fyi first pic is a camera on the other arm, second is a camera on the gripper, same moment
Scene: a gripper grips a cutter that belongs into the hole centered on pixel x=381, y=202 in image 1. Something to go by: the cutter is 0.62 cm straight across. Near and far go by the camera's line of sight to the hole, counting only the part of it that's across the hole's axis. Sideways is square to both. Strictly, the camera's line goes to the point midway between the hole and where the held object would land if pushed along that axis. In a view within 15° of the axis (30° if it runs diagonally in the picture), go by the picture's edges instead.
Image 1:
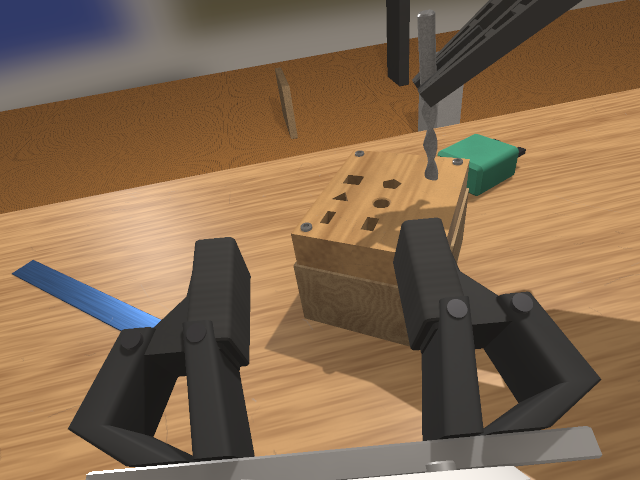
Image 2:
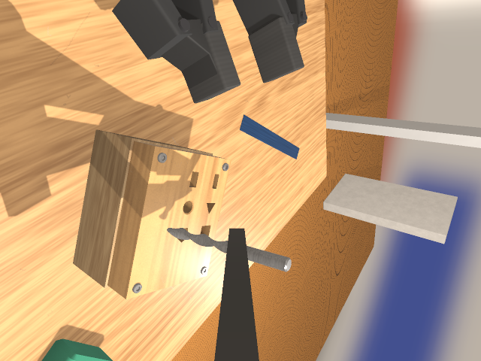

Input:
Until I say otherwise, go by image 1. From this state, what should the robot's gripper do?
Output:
Tilt the cutter's rear end 4 deg right and 5 deg away from the camera, pivoting on its leading end. Move the cutter 23.0 mm left and 4.6 mm towards the camera. Then push it straight in.
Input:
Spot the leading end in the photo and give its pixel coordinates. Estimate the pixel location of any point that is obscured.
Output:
(431, 178)
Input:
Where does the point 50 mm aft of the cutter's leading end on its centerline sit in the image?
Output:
(427, 71)
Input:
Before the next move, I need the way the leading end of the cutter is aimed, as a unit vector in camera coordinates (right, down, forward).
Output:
[0.21, 0.74, 0.64]
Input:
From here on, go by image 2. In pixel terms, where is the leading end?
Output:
(170, 230)
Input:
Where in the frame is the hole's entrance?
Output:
(188, 207)
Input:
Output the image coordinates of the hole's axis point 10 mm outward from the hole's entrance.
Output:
(200, 211)
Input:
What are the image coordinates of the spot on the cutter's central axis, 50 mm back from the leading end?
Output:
(247, 252)
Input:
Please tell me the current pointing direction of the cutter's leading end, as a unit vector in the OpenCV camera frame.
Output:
[-0.84, -0.13, 0.53]
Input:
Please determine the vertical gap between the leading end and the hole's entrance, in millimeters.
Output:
10.5 mm
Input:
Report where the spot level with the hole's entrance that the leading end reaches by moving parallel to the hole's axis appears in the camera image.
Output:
(158, 224)
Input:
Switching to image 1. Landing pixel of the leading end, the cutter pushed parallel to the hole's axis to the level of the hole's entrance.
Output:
(430, 197)
